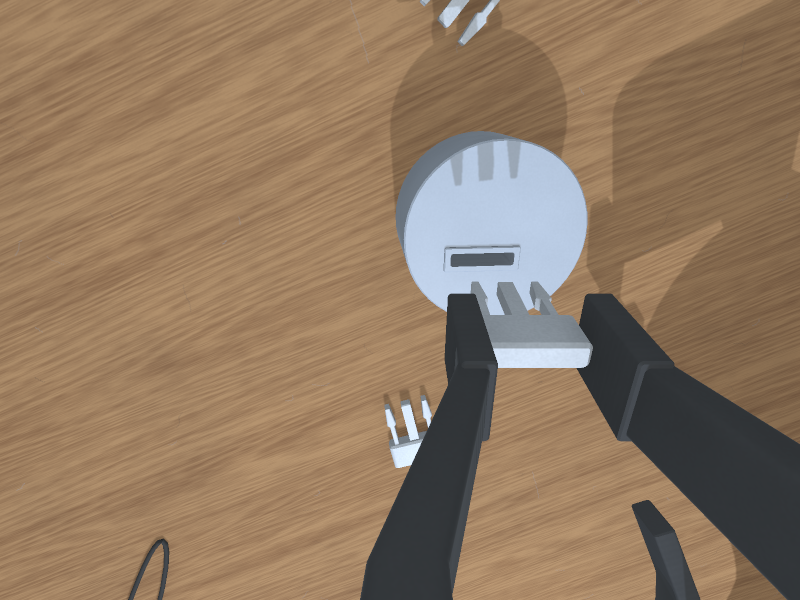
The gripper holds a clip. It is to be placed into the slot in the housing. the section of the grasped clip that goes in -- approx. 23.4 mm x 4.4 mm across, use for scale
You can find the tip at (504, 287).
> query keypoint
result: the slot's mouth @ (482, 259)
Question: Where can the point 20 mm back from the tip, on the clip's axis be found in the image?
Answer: (518, 319)
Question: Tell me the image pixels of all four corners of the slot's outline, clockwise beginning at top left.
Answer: (450, 254), (514, 252), (513, 265), (450, 266)
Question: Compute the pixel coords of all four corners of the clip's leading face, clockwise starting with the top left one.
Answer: (471, 281), (538, 281), (536, 293), (470, 293)
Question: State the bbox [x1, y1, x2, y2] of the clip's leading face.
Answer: [470, 281, 538, 293]
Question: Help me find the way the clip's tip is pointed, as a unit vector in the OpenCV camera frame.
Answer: [0.00, -0.46, 0.89]
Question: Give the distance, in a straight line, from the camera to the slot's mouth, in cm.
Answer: 17.4 cm
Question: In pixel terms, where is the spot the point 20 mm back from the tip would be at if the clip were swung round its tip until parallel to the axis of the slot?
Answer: (526, 315)
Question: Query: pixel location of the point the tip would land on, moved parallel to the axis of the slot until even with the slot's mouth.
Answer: (482, 259)
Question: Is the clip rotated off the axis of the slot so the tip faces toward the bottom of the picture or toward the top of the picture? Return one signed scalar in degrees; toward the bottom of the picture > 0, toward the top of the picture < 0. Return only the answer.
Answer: -3
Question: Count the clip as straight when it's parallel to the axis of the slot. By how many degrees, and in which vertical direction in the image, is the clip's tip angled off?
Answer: 3° up
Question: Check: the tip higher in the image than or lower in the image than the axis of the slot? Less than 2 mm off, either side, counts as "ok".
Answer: ok
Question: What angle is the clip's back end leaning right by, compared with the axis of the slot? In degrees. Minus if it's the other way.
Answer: -6
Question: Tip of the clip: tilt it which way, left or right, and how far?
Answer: 6° to the left
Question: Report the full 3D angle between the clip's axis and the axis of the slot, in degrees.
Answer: 7
